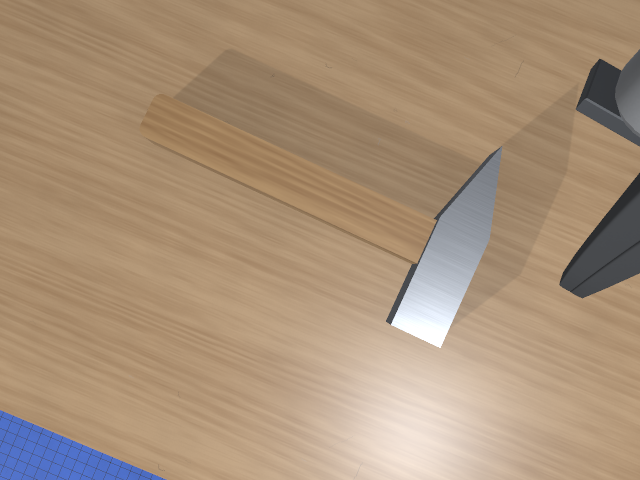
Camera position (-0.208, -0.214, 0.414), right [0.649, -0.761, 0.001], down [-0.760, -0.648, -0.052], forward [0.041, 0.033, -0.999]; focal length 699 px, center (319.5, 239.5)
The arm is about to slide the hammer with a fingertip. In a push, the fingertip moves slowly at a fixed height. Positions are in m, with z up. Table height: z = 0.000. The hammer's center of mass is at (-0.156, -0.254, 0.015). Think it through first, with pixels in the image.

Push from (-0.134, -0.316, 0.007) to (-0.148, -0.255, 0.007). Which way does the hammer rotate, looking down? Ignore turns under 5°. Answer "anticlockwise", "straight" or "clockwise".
Center of mass: (431, 252)
Path: (535, 292) to (439, 243)
Looking along the push, its line passes 0.008 m right of the center of mass.
Pushing on the right turns it counterclockwise.
Answer: anticlockwise
